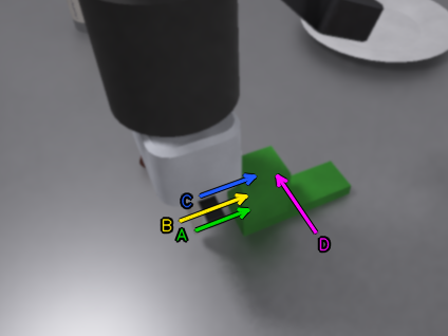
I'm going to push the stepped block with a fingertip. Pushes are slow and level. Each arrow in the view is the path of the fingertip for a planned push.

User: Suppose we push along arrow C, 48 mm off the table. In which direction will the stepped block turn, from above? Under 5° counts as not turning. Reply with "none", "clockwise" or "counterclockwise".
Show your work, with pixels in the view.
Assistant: The push goes from (200, 195) to (254, 176).
In the view, it goes mostly right.
The center of mass is at (270, 190). Projected to the push's height, it's at (271, 169).
The push's line passes through the center of mass.
Pushing right, through the center of mass, slides it with almost no turn.
Answer: none
